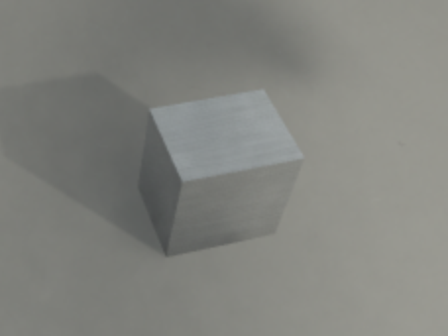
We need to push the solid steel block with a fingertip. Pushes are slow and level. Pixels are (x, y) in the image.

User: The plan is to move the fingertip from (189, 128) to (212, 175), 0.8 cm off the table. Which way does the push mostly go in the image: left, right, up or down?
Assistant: down

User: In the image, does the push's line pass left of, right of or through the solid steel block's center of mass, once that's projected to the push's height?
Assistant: Right of it

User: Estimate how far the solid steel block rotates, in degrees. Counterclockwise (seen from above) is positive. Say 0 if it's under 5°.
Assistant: -33
